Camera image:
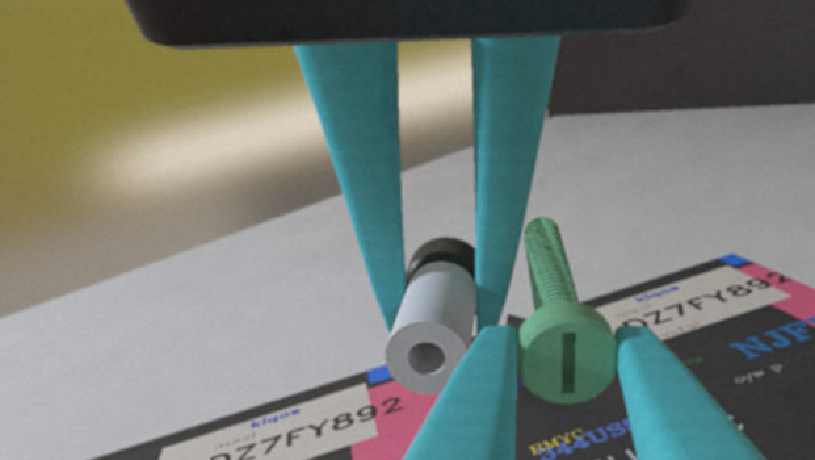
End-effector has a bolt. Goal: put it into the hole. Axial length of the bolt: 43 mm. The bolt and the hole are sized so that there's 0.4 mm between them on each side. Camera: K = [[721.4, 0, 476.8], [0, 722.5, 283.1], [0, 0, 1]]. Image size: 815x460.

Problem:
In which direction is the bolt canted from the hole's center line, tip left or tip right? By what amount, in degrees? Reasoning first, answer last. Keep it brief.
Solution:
Tip at (541, 233)
30 mm back along its center line: (558, 313)
If it were straight, that would be at (546, 314)
The difference has a component of 11.7 px right
At about 7.88 px/mm, that's 11.7 / 7.88 = 1.5 mm
Its back end leans asin(1.5 / 30) = 3° that way, so its tip points left
=> 3 deg left
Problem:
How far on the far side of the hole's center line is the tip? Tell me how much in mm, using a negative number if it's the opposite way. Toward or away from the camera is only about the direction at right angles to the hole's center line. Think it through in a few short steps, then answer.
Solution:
Tip at (541, 233), hole at (426, 358)
Gap along the axis ≈ 0.3 mm
Pushed straight in, it lands at (541, 232)
Its miss has a component of 139.7 px closer to the camera
Scale that way ≈ 5.23 px/mm
Offset = 139.7 / 5.23 = 26.7 mm
=> -26.7
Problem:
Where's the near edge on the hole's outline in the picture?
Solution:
(428, 342)
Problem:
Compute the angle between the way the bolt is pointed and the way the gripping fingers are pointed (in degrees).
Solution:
3
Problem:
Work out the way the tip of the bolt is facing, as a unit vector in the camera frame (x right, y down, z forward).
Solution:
[0.01, -0.41, 0.91]
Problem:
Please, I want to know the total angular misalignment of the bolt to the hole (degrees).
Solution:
3
